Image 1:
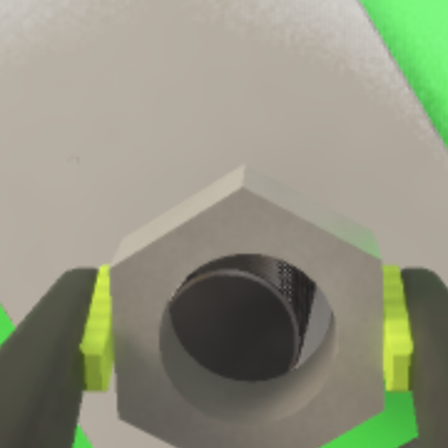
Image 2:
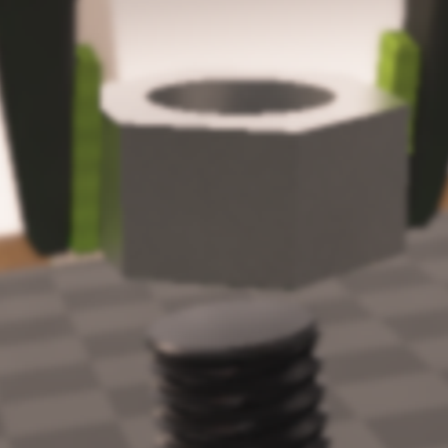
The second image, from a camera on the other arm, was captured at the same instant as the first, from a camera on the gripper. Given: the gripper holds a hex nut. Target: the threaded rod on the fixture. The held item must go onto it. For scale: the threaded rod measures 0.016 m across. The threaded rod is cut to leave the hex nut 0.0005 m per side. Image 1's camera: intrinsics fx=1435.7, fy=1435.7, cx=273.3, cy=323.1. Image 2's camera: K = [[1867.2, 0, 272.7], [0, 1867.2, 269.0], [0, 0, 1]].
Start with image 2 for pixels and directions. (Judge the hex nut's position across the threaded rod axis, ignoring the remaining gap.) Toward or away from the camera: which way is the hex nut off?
Away from the camera
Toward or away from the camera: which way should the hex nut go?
Toward the camera
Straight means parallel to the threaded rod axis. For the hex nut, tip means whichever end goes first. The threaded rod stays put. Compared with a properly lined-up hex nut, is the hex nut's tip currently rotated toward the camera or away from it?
The tip is rotated 3° away from the camera.
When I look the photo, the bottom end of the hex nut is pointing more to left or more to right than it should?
left
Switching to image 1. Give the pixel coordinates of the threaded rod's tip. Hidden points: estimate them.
(228,340)
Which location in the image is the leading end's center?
(250,303)
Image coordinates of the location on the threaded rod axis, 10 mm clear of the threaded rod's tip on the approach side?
(218,361)
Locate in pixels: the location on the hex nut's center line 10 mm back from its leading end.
(248,330)
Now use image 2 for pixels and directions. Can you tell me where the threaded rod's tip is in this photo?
(231,323)
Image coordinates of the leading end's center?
(241,245)
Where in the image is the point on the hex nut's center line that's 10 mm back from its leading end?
(241,136)
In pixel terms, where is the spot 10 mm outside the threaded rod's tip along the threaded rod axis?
(220,211)
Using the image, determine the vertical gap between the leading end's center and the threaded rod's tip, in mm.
6 mm
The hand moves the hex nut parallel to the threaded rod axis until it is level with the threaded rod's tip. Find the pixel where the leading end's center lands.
(246,304)
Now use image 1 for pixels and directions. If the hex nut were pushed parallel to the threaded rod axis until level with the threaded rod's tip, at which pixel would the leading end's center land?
(255,294)
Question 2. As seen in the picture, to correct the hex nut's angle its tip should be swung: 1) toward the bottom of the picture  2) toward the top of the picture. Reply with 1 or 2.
1
